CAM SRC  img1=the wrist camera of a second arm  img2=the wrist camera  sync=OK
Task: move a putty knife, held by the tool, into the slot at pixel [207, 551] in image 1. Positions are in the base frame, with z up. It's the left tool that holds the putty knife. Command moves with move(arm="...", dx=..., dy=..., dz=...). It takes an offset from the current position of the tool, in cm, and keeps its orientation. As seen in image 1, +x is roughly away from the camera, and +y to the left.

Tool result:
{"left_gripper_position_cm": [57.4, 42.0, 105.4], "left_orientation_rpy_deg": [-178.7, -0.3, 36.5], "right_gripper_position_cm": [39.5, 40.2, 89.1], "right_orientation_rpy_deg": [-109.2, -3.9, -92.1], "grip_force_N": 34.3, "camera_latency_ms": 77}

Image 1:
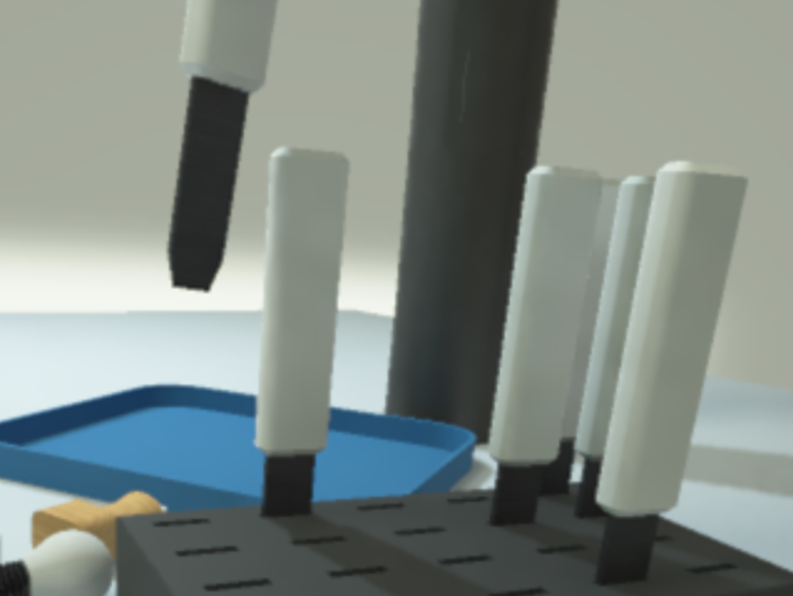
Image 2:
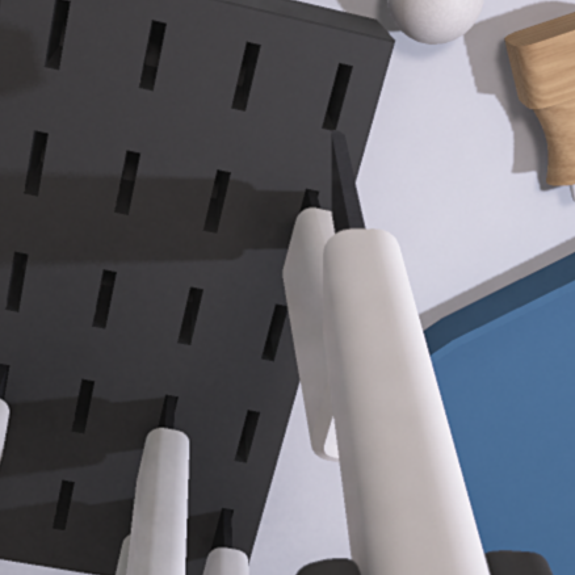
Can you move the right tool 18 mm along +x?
move(arm="right", dx=1.8, dy=0.0, dz=0.0)
